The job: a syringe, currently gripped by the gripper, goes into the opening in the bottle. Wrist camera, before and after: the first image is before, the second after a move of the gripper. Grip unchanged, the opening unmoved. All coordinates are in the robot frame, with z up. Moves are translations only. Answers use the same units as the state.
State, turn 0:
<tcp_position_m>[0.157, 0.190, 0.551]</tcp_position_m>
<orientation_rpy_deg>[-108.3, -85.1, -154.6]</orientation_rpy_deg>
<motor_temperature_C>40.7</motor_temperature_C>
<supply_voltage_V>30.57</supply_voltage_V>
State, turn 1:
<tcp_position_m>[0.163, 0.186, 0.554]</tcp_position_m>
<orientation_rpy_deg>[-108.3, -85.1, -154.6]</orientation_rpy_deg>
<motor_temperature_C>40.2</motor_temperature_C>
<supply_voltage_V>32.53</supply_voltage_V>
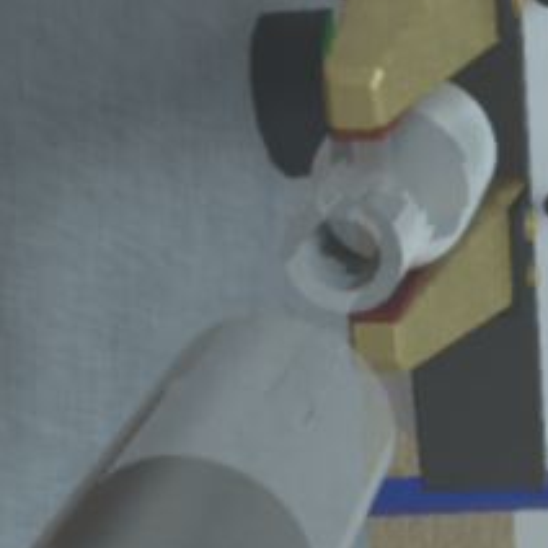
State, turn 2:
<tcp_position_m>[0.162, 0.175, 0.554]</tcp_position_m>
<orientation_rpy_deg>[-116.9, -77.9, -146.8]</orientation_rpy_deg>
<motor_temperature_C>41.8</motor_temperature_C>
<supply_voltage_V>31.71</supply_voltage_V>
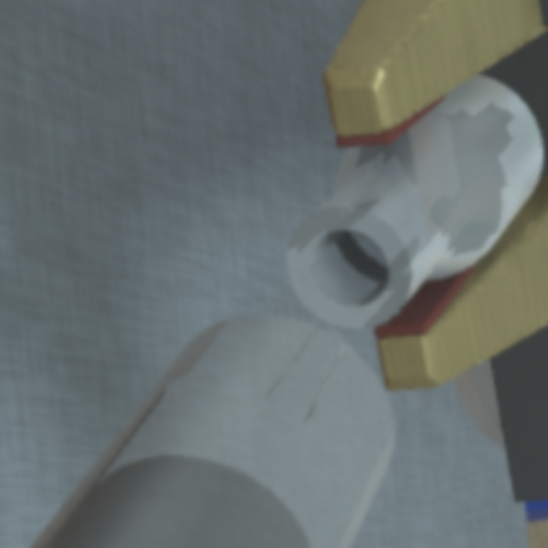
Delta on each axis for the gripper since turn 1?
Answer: [-0.001, -0.011, 0.000]
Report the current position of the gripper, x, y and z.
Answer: [0.162, 0.175, 0.554]
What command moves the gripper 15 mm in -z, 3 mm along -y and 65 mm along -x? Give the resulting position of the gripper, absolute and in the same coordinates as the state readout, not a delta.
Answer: [0.097, 0.172, 0.539]
